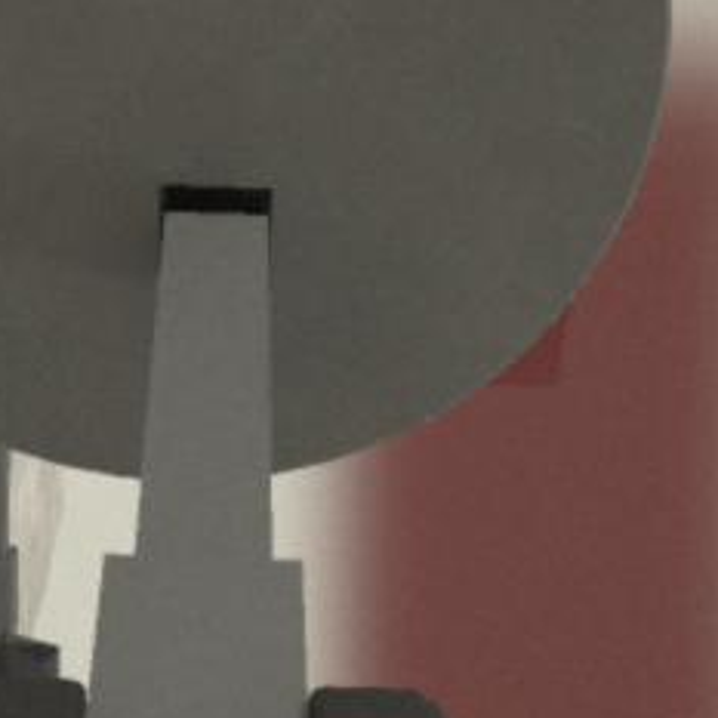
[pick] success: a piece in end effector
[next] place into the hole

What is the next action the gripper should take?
Tilt the piece's tail end 6.1° to the near side, pivoting on its tip. Move the piece 1.3 mm to the near side. Then guide it straight in.
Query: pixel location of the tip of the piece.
x=215, y=257
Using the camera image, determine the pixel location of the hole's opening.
x=213, y=238
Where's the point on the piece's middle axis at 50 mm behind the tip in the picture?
x=205, y=503
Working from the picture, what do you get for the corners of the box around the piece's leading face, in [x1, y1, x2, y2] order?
[164, 212, 267, 301]
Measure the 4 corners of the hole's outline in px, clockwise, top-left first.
x=159, y=185, x=271, y=189, x=266, y=289, x=157, y=285
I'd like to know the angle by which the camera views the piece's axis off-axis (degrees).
31.8°
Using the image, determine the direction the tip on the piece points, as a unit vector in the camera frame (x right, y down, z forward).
[0.03, -0.58, 0.81]
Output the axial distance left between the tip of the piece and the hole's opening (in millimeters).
3.2 mm
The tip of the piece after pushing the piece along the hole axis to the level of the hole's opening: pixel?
x=215, y=247
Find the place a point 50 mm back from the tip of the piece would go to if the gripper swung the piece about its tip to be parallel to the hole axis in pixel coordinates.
x=209, y=463
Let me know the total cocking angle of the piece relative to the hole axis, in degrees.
6.1°
